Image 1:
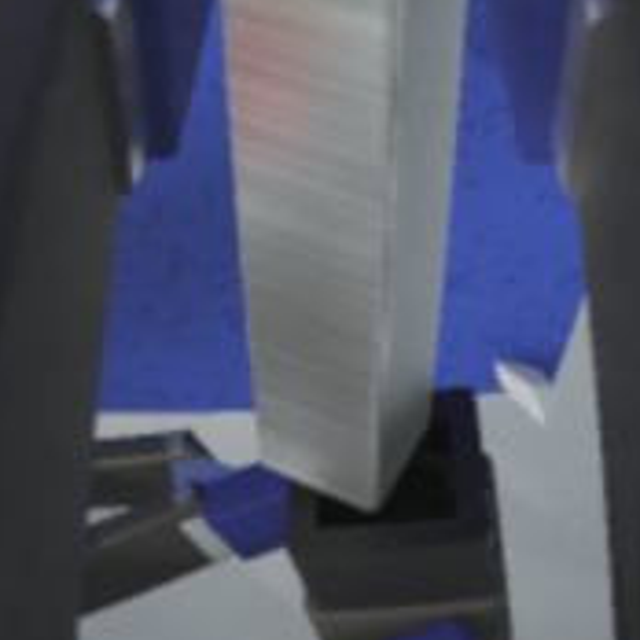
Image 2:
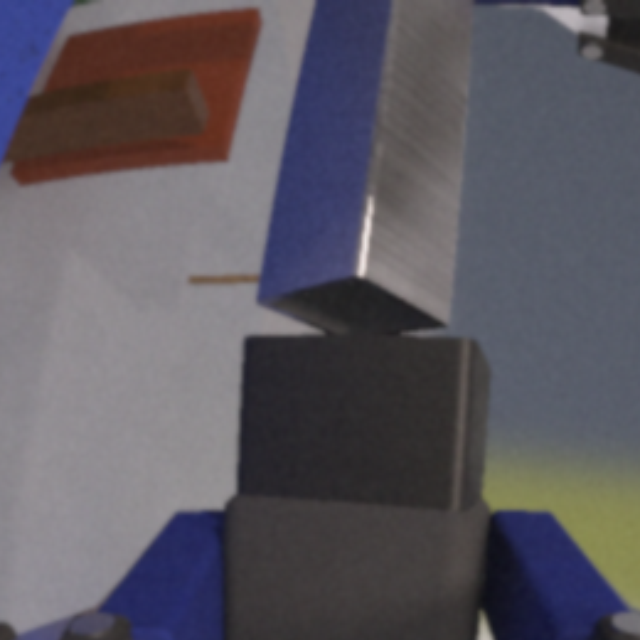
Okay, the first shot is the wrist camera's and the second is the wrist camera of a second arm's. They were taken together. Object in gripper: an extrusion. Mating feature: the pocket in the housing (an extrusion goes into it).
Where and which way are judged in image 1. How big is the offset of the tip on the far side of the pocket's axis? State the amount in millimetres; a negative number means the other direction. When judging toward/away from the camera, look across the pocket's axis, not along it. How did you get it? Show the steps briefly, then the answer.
Image 1: tip at (345, 441), pocket at (385, 468)
Image 2: tip at (352, 312), pocket at (379, 352)
Let g be the gap along the axis, d the offset away from image 1's camera, and s the offset to the right in image 1
s ≈ -4.7 mm
In image 1 it looks 5.8 mm out along the axis: 0.55 g + 0.83 d + 0.02 s = 5.8
In image 2 it looks 5.4 mm out along the axis: 0.99 g - 0.14 s = 5.4
Solving: g = 4.8 mm, d = 3.9 mm
Final answer: 3.9
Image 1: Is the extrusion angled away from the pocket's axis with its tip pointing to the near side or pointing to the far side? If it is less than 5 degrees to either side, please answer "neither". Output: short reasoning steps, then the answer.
If it were straight, the extrusion would be seen about 36° from end-on
It's seen about 34° from end-on
Its tail end leans 36 - 34 = 2° to the near side, so its tip points to the far side
Final answer: neither
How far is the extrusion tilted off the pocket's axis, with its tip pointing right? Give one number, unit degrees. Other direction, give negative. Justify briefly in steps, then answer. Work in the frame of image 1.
Tip at (345, 441)
50 mm back along its center line: (347, 216)
If it were straight, that would be at (280, 214)
The difference has a component of 63.6 px right
At about 8.14 px/mm, that's 63.6 / 8.14 = 7.8 mm
Its tail end leans asin(7.8 / 50) = 9° that way, so its tip points left
Final answer: -9
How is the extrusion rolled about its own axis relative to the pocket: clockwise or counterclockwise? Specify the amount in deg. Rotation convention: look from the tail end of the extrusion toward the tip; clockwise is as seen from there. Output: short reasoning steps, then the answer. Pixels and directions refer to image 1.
Across its tip, its midline runs from (289, 417) to (404, 464)
Matched to the pocket, that would run from (281, 439) to (410, 440)
So it's rolled about 27° clockwise
Final answer: Clockwise, 27 degrees
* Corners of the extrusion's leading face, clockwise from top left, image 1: (319, 375), (431, 418), (375, 512), (257, 461)
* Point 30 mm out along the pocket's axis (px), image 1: (355, 353)
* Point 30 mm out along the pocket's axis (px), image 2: (389, 164)
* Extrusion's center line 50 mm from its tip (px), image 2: (388, 49)
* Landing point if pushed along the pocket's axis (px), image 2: (350, 346)
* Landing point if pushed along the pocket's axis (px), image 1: (350, 457)
